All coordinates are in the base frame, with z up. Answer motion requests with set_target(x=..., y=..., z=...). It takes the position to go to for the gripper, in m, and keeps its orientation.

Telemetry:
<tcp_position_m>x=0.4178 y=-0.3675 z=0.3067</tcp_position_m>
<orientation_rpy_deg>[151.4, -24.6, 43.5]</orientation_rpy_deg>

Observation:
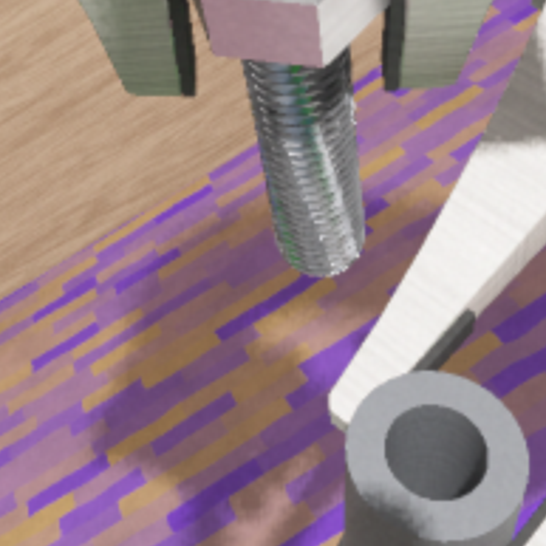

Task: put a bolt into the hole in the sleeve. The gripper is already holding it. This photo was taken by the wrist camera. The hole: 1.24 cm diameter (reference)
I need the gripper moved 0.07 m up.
set_target(x=0.4178, y=-0.3675, z=0.3767)
